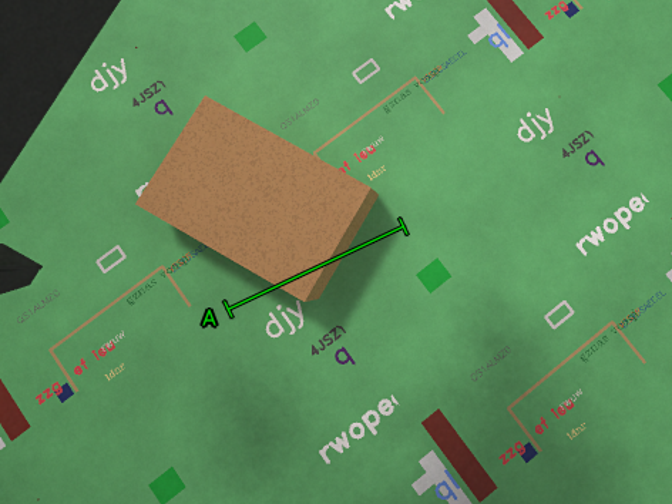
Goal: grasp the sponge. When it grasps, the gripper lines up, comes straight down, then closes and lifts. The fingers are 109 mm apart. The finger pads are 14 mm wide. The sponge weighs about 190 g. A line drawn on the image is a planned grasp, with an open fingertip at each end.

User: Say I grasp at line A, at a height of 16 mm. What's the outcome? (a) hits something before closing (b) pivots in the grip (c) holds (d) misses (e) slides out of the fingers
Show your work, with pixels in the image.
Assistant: Open fingertips: (228, 309) and (403, 226)
Way in: clear.
The fingers overlap it by 15 mm from their tips.
They meet a corner or a slope.
That's too steep for friction to hold.
Answer: e
